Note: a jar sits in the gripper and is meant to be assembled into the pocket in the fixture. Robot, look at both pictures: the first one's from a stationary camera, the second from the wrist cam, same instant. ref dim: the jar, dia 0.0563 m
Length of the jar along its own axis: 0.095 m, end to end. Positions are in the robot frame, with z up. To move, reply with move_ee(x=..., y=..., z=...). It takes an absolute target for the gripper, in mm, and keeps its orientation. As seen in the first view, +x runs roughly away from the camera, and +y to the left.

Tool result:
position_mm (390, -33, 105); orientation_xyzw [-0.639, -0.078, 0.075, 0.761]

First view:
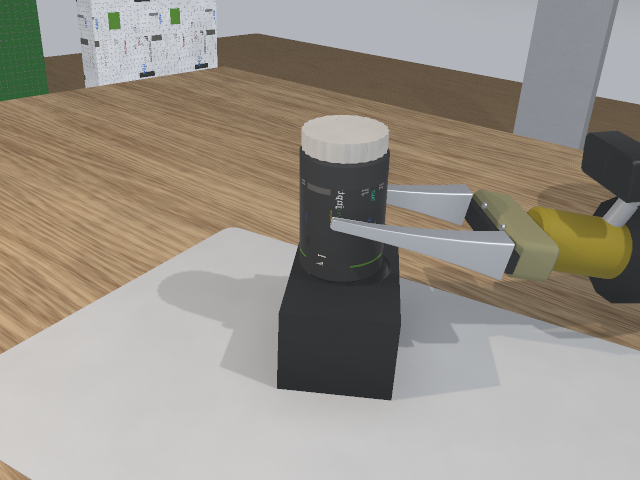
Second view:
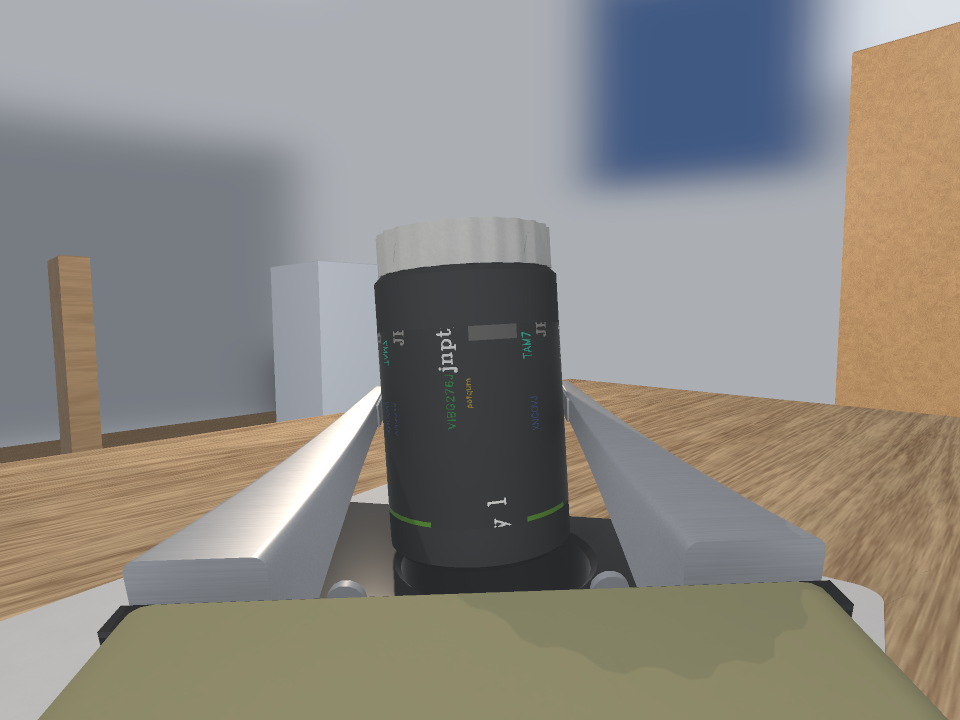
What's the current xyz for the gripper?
(390, -33, 105)
